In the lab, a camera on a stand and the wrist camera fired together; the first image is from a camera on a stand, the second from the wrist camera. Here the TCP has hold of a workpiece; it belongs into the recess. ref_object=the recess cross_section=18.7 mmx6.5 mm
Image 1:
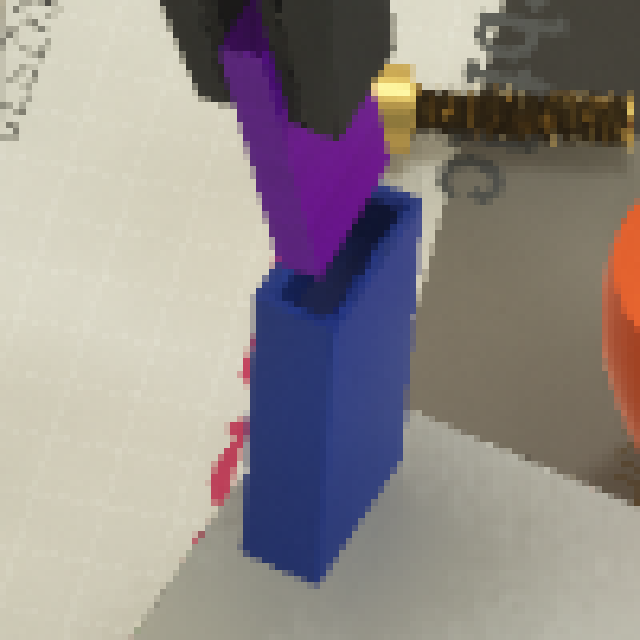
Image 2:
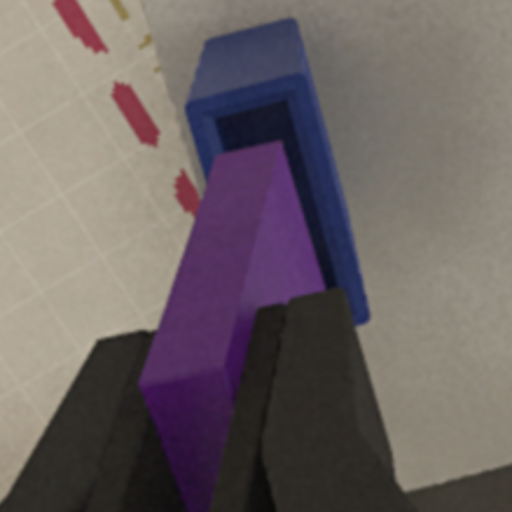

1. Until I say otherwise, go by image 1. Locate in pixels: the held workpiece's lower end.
(335, 213)
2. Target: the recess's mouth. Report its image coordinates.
(339, 248)
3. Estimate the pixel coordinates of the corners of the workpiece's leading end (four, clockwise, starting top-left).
(348, 149), (391, 162), (321, 279), (278, 266)
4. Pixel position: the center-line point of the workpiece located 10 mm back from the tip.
(321, 159)
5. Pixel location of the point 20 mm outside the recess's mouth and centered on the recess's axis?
(348, 128)
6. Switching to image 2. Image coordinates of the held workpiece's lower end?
(279, 244)
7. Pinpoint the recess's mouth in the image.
(279, 215)
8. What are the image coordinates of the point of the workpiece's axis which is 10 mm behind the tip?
(267, 296)
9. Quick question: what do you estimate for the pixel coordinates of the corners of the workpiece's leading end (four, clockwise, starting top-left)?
(216, 154), (281, 139), (338, 330), (276, 343)
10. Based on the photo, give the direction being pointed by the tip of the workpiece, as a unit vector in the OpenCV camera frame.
[0.01, -0.48, 0.88]
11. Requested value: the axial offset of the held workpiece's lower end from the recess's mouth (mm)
7 mm
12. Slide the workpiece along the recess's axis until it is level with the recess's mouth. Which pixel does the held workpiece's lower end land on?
(278, 227)
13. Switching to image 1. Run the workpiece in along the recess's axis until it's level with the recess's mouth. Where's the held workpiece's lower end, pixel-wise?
(332, 252)
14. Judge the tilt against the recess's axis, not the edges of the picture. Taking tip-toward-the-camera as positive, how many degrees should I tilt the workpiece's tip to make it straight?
5 degrees
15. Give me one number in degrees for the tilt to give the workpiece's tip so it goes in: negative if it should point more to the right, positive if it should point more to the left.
+11°
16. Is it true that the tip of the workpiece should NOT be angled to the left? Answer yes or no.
no
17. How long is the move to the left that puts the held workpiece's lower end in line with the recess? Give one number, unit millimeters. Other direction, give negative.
-1
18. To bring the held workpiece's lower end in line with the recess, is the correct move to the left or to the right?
right
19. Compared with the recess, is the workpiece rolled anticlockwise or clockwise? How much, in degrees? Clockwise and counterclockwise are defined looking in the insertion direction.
0°
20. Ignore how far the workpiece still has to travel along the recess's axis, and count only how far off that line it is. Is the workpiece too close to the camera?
Yes.
